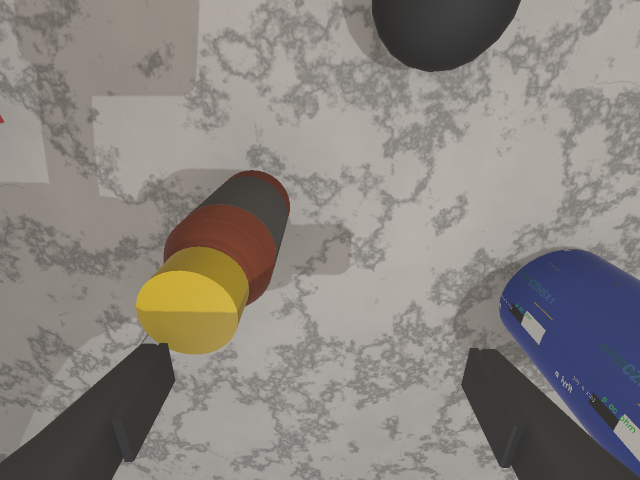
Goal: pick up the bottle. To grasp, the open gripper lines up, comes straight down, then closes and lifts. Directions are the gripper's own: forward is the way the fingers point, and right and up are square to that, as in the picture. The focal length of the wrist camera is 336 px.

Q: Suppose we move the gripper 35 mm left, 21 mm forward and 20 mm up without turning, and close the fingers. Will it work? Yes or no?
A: Yes

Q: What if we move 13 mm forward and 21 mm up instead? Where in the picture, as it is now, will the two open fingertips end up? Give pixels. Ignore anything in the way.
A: (178, 274) and (461, 278)

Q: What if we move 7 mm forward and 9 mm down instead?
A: (185, 367) and (451, 371)

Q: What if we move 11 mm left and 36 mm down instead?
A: (155, 444) and (409, 448)

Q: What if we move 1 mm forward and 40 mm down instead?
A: (192, 449) and (441, 453)
